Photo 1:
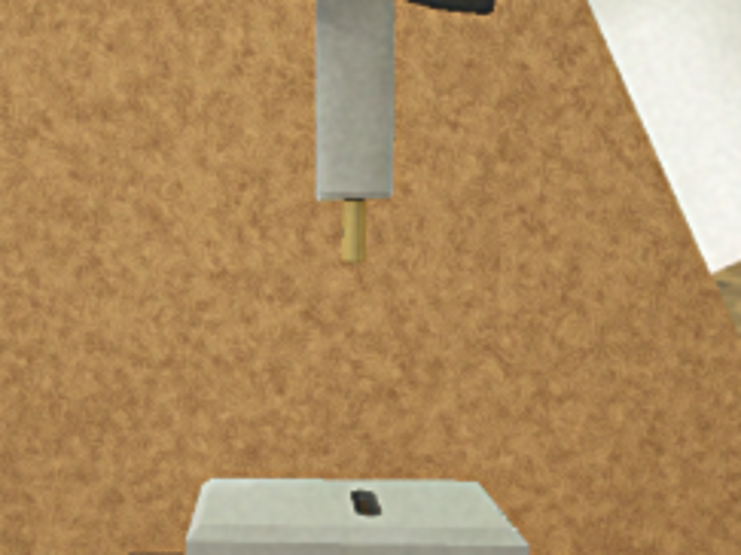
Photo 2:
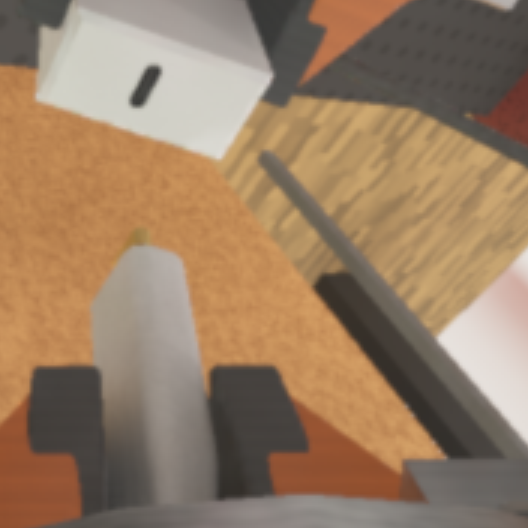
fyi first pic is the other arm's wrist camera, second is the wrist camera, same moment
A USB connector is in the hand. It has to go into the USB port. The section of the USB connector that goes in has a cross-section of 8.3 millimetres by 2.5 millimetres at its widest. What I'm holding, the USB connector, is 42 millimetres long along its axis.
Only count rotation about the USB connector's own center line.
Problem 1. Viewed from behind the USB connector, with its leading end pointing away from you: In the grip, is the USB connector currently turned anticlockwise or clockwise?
Clockwise
